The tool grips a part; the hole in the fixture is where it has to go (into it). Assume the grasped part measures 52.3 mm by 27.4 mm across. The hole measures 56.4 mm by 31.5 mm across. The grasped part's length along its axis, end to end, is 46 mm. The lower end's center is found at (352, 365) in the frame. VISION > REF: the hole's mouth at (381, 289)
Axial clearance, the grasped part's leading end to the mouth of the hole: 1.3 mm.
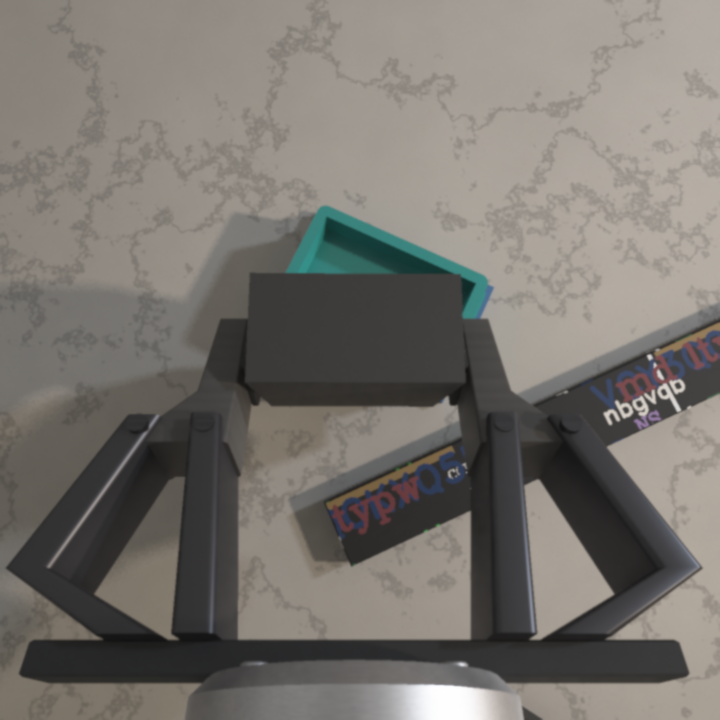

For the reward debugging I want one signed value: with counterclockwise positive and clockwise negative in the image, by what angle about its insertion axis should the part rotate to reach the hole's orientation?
-25.3°
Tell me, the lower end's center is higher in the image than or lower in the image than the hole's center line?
Lower
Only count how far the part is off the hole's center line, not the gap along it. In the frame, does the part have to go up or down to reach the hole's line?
It has to go up in the frame.
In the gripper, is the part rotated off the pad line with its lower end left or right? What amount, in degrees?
1.2 deg left
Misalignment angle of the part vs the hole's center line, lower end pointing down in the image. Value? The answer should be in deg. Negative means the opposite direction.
+2.7
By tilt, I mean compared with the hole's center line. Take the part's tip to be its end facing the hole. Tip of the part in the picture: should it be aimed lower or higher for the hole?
higher
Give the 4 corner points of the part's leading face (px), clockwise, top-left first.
(274, 324), (430, 325), (433, 406), (271, 406)
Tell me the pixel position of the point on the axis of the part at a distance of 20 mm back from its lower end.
(353, 351)
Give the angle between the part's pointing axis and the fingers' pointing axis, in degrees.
64.9
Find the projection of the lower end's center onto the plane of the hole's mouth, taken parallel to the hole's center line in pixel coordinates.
(352, 365)
